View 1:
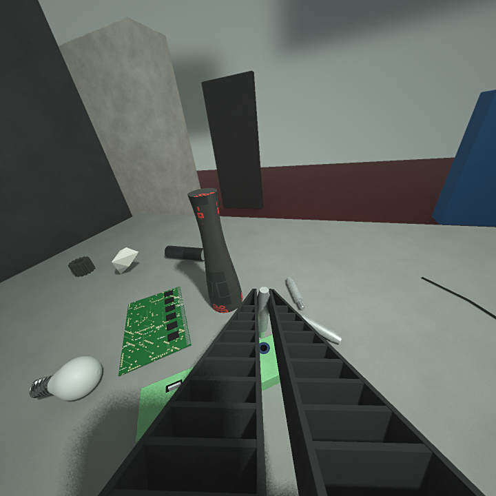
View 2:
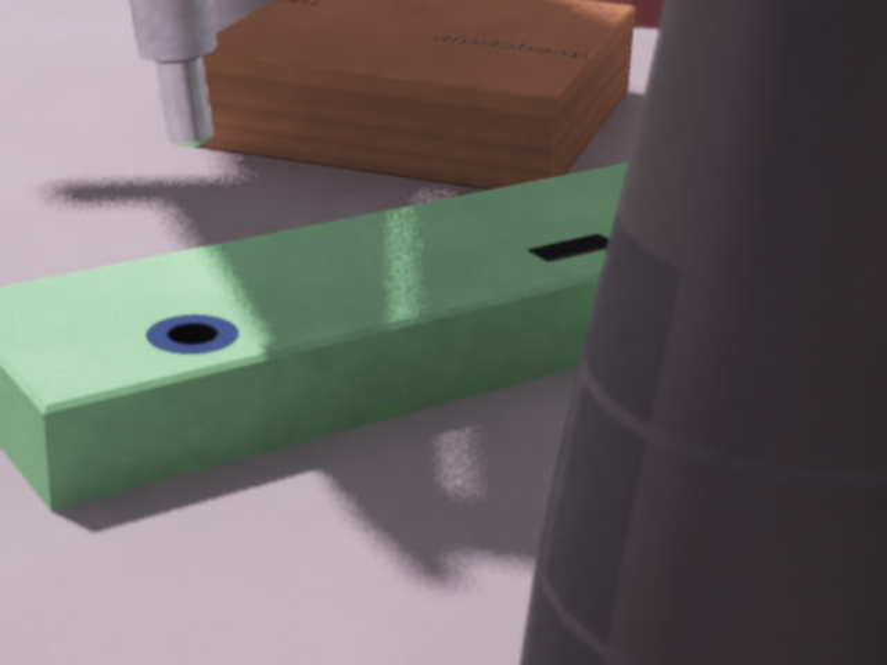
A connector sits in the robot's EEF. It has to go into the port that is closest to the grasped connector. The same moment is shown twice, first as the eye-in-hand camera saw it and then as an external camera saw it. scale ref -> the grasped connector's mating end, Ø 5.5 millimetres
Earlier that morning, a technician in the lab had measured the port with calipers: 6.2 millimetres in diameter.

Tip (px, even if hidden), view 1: (260, 335)
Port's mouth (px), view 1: (263, 347)
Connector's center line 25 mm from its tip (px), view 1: (262, 315)
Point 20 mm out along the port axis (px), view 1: (261, 333)
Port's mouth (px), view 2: (192, 334)
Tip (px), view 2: (191, 142)
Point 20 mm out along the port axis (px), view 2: (187, 177)
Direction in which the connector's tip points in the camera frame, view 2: [0.08, 0.90, 0.42]
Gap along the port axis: 23 mm
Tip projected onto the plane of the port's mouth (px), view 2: (196, 320)
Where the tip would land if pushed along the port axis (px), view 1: (262, 352)
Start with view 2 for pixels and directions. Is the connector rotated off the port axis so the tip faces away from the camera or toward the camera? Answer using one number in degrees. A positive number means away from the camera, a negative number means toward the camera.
-1
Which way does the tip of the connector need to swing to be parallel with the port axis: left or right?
Left
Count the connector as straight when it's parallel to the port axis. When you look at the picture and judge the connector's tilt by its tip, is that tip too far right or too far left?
The tip is too far right.
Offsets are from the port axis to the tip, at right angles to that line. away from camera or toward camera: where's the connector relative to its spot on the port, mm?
away from camera, 4 mm
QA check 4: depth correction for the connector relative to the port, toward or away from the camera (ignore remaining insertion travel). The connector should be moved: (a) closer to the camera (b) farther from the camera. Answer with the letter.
a
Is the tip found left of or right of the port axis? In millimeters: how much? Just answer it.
Right, 1 mm
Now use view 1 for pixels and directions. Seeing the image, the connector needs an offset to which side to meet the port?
The right
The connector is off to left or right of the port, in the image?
Left
